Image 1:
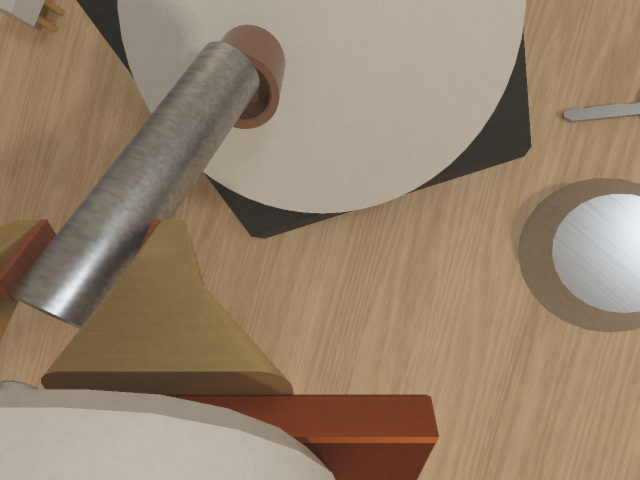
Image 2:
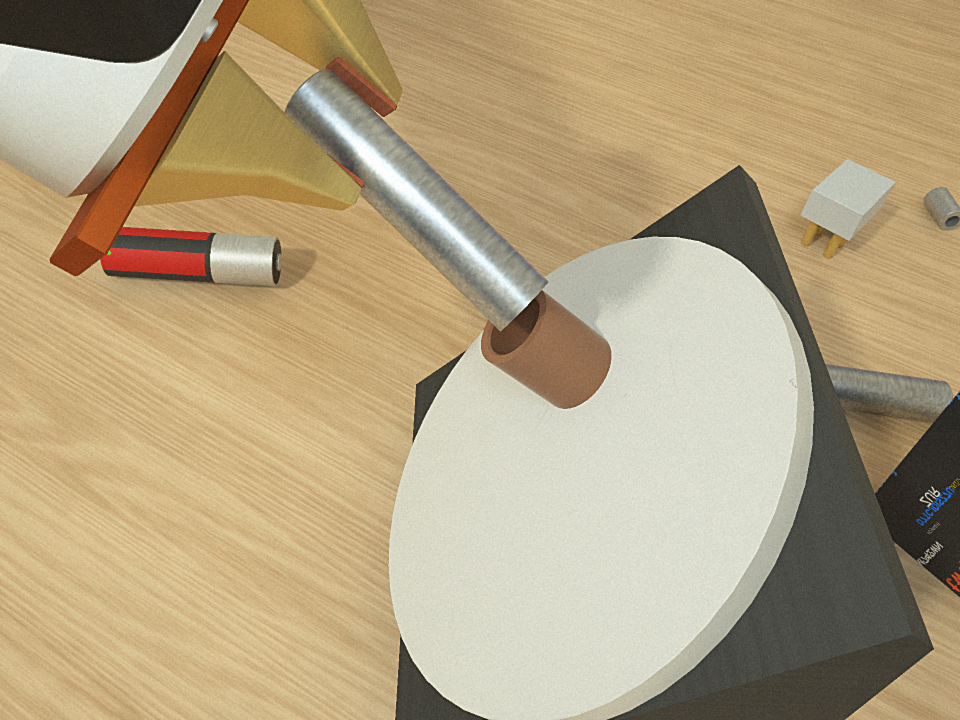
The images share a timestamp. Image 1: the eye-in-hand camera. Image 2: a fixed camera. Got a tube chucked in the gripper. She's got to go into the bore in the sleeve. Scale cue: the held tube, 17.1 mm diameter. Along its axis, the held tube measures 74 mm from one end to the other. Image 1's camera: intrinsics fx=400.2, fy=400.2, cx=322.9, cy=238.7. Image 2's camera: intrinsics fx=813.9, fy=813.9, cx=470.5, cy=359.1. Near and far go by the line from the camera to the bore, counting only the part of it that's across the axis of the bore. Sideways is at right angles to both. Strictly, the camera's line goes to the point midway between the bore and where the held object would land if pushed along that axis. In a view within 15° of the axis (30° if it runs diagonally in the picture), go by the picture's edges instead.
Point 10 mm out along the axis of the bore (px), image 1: (234, 108)
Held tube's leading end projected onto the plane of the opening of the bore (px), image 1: (234, 63)
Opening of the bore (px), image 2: (512, 324)

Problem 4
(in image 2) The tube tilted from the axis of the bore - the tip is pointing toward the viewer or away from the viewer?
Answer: Toward

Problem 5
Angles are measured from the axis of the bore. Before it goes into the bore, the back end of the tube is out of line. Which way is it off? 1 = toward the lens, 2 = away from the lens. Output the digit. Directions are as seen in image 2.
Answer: 2
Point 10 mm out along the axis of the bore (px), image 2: (485, 304)

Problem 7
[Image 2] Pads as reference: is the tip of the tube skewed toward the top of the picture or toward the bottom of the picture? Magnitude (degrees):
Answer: Down, 24°

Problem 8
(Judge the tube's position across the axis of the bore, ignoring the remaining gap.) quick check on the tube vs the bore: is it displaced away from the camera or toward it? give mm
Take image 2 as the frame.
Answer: toward the camera, 7 mm

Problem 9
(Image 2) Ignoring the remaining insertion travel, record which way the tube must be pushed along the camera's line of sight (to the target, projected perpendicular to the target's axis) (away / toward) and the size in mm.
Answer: Away, 7 mm
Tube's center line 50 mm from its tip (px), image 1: (123, 218)
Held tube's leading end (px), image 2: (524, 306)

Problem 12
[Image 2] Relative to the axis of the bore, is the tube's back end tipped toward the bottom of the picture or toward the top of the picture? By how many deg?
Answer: Up, 8°

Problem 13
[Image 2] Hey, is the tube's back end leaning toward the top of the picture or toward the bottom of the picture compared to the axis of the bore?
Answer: Up
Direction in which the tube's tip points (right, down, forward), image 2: [0.72, 0.70, 0.03]
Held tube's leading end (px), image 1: (231, 69)
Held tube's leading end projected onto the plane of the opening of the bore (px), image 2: (537, 316)
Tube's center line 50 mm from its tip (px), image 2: (379, 164)
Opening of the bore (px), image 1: (240, 93)
